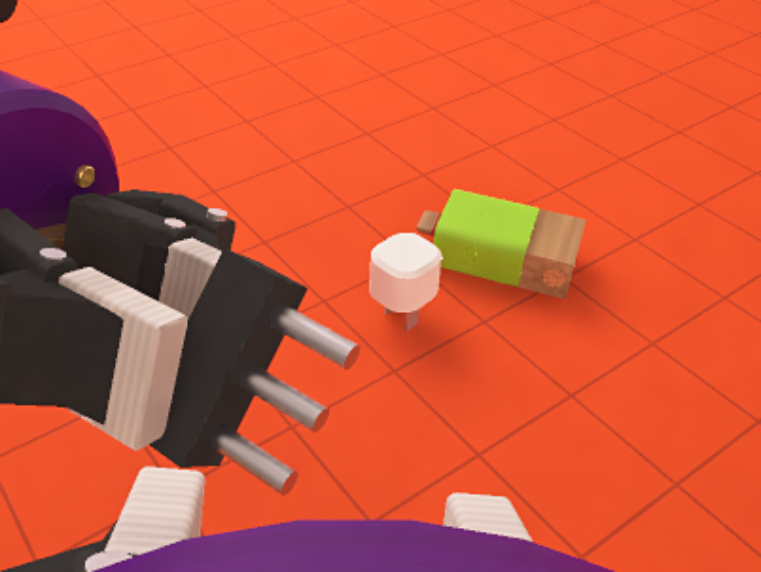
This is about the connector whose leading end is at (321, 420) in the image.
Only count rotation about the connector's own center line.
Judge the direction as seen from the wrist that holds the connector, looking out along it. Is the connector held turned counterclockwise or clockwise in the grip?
Counterclockwise
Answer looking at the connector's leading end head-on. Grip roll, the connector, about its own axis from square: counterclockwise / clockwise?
Clockwise
